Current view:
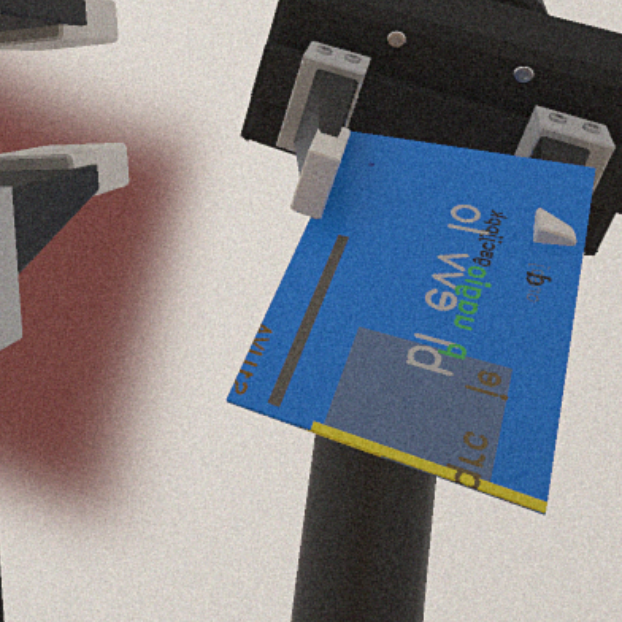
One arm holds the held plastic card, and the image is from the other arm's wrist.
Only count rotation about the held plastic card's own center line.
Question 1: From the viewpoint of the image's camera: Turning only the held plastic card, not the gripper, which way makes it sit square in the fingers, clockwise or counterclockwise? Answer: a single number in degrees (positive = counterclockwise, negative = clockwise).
-16
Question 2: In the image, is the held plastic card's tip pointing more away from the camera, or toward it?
Toward
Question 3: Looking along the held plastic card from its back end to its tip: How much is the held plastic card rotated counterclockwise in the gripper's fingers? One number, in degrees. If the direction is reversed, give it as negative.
-16
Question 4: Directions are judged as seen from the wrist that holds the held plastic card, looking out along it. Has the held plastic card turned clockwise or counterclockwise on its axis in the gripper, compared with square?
Clockwise
